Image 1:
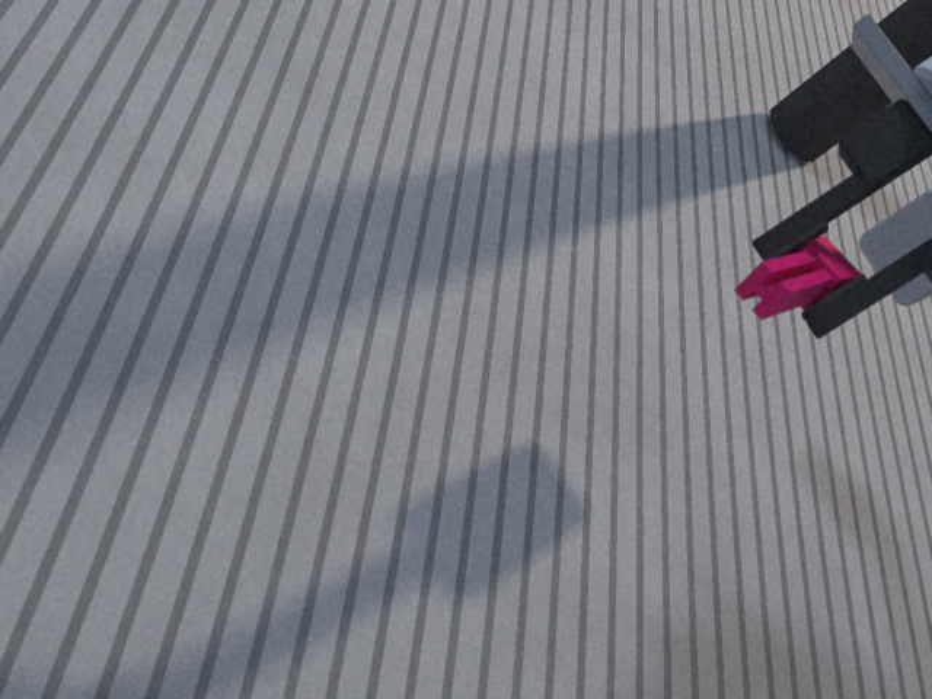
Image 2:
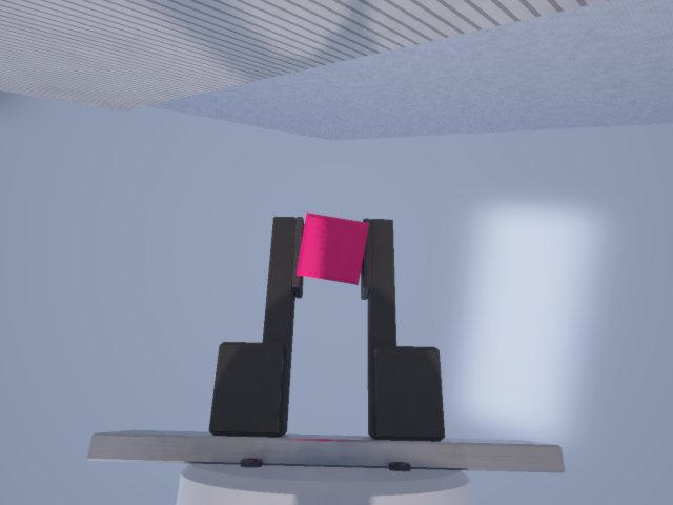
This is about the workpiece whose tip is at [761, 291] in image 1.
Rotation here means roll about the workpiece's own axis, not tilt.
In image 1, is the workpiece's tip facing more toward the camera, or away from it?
toward
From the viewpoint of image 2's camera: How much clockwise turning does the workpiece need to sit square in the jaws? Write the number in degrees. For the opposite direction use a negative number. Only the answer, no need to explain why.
-8
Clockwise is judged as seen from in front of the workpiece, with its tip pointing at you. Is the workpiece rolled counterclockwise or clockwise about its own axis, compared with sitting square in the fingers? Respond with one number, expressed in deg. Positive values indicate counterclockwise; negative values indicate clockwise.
8
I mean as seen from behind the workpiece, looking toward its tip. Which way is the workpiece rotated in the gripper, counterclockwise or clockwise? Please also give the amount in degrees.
clockwise, 8 deg
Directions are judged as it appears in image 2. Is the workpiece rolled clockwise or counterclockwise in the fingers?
clockwise
